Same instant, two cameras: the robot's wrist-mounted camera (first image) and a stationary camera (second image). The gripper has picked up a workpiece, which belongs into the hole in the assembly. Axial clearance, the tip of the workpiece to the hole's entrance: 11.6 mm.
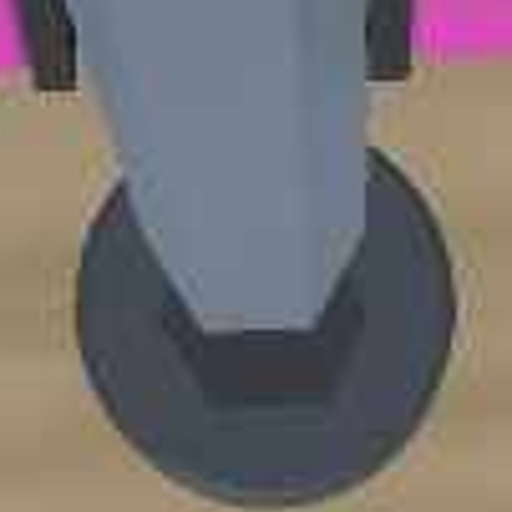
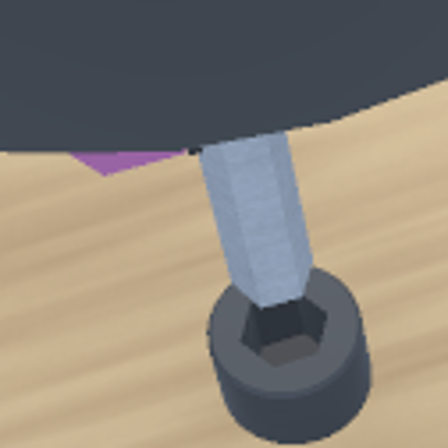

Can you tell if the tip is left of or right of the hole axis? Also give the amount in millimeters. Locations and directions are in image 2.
0.1 mm right
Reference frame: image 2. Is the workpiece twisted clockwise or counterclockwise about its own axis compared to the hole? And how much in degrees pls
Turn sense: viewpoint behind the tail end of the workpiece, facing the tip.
2 deg clockwise
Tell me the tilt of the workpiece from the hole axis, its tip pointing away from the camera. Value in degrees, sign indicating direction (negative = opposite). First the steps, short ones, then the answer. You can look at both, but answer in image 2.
If it were straight, the workpiece would be seen about 30° from end-on
It's seen about 27° from end-on
Its tail end leans 30 - 27 = 3° toward the camera, so its tip points away from the camera
Answer: +3
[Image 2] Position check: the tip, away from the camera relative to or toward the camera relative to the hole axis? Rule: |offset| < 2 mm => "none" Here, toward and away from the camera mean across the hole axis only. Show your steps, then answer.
Tip at (272, 273), hole at (284, 327)
Gap along the axis ≈ 11.6 mm
Pushed straight in, it lands at (288, 340)
Its miss has a component of 13.1 px toward the camera
Scale that way ≈ 10.39 px/mm
Offset = 13.1 / 10.39 = 1.3 mm
Answer: none
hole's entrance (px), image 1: (264, 307)
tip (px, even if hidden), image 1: (254, 235)
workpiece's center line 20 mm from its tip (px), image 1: (237, 124)
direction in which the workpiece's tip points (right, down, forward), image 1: [0.00, -0.10, 1.00]
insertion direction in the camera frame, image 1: [0.00, -0.14, 0.99]
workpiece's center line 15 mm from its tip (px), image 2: (252, 186)
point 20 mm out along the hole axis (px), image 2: (255, 209)
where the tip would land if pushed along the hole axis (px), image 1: (261, 269)
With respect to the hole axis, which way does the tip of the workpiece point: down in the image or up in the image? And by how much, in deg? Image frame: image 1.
2 deg down
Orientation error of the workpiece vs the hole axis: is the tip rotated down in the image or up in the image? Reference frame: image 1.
down
